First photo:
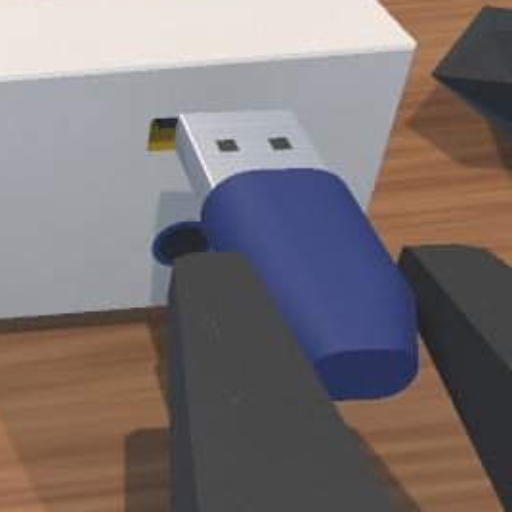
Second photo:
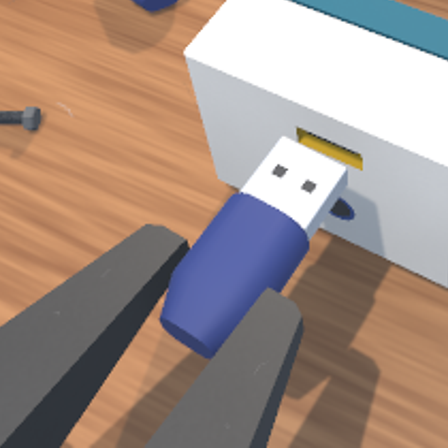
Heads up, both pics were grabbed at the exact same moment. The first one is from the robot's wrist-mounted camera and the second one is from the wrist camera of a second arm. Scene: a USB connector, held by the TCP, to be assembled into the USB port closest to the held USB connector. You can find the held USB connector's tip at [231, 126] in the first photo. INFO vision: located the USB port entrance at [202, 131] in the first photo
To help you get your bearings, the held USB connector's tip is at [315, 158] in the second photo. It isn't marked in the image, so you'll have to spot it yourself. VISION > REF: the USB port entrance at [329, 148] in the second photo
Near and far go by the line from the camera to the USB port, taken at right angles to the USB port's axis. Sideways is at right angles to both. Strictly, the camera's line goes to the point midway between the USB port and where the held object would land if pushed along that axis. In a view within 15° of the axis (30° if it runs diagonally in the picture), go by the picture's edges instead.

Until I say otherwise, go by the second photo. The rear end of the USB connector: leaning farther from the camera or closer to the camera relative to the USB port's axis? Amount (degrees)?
farther, 1°

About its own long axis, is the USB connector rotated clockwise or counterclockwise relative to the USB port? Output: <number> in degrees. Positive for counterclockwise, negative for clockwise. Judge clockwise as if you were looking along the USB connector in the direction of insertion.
-1

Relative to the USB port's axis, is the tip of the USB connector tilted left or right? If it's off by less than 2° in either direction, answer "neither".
right

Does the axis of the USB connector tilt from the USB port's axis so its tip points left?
no

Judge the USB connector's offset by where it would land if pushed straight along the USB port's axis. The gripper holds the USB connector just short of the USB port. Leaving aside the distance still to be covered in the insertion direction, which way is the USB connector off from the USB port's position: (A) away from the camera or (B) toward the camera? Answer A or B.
B

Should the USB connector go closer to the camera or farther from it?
Farther

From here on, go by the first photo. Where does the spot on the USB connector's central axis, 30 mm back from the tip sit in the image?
[349, 354]

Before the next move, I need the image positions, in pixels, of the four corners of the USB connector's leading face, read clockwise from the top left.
[178, 112], [292, 108], [284, 141], [172, 145]

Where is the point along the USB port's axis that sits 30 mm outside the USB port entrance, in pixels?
[319, 343]

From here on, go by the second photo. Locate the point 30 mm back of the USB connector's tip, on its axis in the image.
[195, 325]

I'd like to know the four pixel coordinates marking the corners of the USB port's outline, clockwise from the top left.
[295, 126], [361, 154], [363, 171], [298, 142]

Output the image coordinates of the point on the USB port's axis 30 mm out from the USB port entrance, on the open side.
[225, 310]

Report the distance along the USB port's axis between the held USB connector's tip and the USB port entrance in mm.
5.1 mm

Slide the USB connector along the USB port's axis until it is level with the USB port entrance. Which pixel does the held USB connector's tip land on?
[331, 134]

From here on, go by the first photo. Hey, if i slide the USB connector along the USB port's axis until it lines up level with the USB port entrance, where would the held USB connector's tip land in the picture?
[215, 98]
